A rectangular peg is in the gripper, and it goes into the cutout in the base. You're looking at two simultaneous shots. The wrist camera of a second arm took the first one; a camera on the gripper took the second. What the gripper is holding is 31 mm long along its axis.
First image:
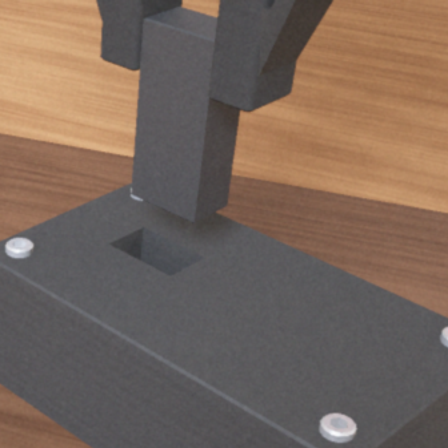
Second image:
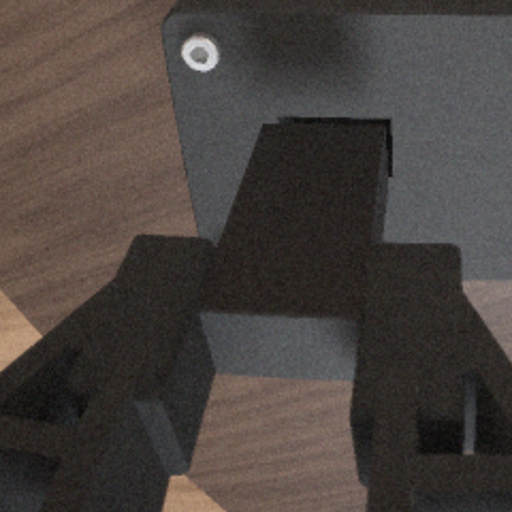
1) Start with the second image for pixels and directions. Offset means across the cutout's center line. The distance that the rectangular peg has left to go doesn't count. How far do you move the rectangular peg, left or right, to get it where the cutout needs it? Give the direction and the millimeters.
0.9 mm right

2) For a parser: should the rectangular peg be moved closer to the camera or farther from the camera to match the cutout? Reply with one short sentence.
It should be moved farther from the camera.

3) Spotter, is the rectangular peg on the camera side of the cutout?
Yes

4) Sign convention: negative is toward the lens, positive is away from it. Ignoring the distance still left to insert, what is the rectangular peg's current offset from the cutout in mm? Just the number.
-4.5
